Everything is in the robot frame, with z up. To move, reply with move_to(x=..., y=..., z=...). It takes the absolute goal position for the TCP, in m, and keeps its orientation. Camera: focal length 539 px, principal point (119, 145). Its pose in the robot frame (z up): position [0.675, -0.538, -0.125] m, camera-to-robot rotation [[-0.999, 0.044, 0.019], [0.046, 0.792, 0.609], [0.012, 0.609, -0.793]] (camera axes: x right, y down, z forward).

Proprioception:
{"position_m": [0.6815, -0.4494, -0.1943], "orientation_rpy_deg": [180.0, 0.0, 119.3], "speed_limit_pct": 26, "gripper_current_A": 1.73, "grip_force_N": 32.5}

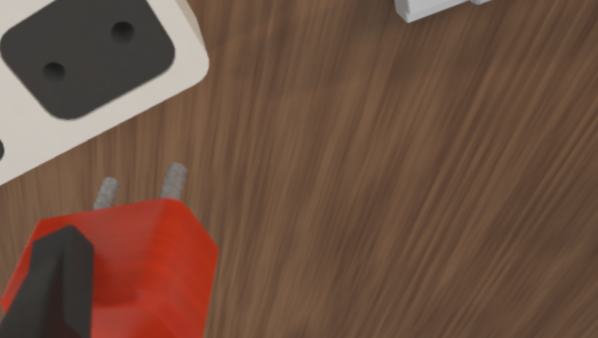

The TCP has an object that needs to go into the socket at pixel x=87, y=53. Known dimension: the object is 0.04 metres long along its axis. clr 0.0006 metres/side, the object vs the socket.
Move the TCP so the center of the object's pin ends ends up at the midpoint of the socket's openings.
move_to(x=0.6932, y=-0.4754, z=-0.2077)
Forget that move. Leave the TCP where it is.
move_to(x=0.6815, y=-0.4494, z=-0.1943)
